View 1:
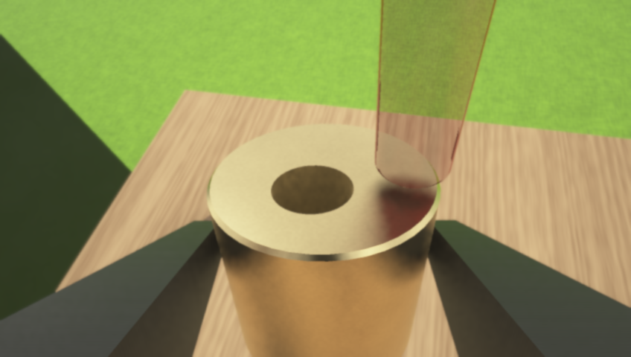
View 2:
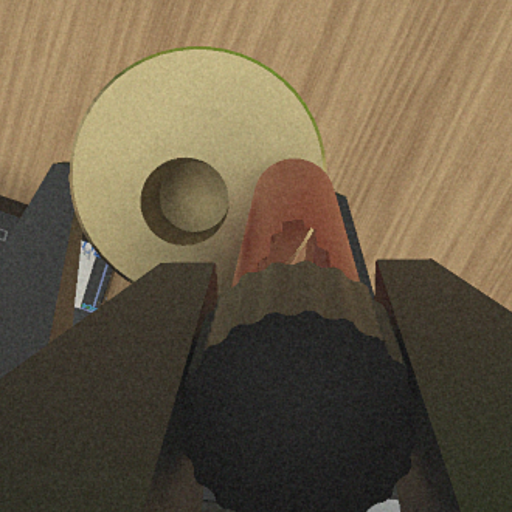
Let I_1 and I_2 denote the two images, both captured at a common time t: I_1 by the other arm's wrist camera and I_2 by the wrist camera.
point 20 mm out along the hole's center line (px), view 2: (177, 204)
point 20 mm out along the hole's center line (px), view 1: (308, 105)
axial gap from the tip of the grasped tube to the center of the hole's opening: 3.7 mm
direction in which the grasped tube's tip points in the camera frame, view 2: [0.03, -0.18, 0.98]
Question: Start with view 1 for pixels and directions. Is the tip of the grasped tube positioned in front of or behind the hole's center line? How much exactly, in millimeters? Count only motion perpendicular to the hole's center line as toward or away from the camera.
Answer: 6.4 mm behind
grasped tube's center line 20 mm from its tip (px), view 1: (423, 87)
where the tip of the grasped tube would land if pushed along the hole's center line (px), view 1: (409, 176)
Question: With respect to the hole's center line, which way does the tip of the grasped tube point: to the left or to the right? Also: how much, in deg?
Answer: 2° right
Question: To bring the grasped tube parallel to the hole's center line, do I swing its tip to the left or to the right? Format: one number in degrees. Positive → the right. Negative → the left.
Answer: -2
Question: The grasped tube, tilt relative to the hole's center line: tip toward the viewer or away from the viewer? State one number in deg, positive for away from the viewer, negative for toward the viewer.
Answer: 12
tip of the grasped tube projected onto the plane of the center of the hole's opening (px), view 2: (292, 196)
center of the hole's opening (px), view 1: (312, 187)
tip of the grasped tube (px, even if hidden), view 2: (294, 197)
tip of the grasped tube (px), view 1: (411, 163)
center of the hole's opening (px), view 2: (184, 201)
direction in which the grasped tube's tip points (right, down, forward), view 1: [0.09, 0.69, 0.72]
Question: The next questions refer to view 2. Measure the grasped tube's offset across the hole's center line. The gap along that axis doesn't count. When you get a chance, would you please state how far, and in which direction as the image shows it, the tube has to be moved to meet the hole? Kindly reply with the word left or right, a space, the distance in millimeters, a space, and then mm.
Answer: left 23.3 mm
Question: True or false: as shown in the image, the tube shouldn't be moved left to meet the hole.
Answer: False
